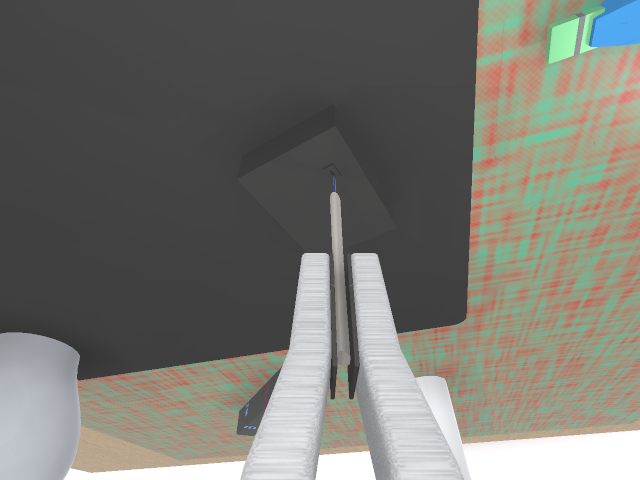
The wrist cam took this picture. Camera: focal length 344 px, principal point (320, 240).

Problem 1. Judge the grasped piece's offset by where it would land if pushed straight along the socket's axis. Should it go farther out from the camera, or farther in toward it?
Farther in toward the camera, 1.7 mm.

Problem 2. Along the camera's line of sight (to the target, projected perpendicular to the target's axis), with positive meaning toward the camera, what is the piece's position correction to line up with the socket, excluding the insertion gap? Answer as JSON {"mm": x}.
{"mm": 1.7}

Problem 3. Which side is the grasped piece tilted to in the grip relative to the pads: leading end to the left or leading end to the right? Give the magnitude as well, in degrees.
0°

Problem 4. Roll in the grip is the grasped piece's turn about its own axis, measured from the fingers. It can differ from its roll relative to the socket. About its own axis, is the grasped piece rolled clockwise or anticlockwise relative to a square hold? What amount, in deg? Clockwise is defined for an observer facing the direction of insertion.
Hard to tell from this view: probably between 4° clockwise and 29° anticlockwise. A closer look or another angle would help.

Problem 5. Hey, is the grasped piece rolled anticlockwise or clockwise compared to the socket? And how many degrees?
Hard to tell from this view: somewhere between 35° clockwise and 1° clockwise. A closer look or another angle would help.

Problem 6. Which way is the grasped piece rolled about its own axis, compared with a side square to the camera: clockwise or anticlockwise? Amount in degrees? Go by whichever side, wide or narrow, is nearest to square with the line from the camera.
Unclear from this view: probably between 23° clockwise and 10° anticlockwise. A closer look or another angle would help.

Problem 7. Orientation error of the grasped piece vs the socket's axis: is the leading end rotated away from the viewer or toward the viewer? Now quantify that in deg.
1° away

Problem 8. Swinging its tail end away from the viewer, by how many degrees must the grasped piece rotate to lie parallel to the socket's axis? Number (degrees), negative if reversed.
1

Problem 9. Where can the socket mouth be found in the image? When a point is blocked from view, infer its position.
(332, 173)

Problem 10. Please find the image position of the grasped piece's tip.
(334, 178)

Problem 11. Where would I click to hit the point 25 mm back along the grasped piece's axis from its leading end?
(336, 220)

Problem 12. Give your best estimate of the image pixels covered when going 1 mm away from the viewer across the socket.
2.0

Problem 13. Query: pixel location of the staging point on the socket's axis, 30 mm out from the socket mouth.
(336, 225)

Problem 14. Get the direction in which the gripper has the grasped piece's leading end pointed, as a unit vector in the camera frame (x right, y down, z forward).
[0.00, -0.72, 0.69]

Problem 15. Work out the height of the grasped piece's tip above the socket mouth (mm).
1.1

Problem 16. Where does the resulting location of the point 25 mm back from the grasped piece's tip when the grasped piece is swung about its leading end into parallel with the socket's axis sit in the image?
(337, 221)

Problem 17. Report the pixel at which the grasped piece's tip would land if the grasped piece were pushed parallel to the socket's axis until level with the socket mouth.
(334, 177)
